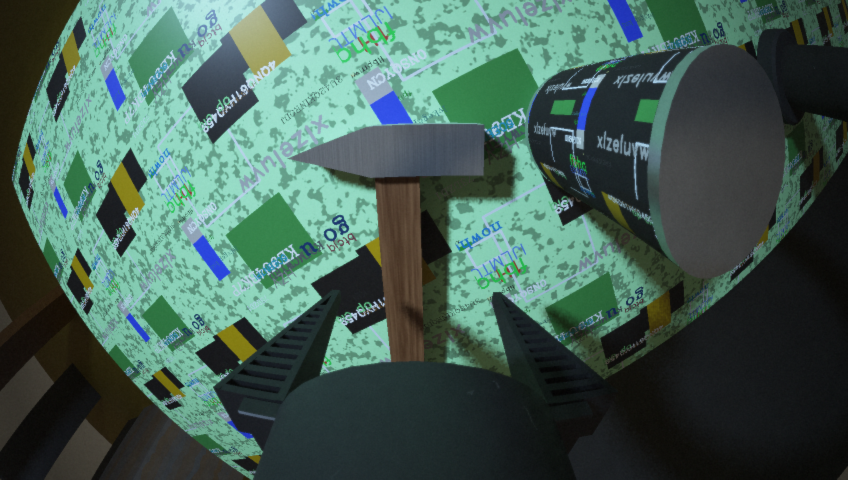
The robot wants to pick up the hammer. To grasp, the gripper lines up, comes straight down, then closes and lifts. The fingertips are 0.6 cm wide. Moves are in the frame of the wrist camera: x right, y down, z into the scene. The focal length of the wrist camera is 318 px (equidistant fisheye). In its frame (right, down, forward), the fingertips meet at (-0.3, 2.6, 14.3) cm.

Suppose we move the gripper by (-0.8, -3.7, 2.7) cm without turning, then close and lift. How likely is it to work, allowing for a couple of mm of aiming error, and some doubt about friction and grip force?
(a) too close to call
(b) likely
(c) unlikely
b

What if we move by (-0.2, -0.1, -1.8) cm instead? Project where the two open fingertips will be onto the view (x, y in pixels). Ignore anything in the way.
(325, 300) and (497, 303)

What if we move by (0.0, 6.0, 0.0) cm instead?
(347, 409) and (486, 410)

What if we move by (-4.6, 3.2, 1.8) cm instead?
(275, 341) and (397, 349)

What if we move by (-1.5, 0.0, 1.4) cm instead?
(320, 289) and (457, 292)
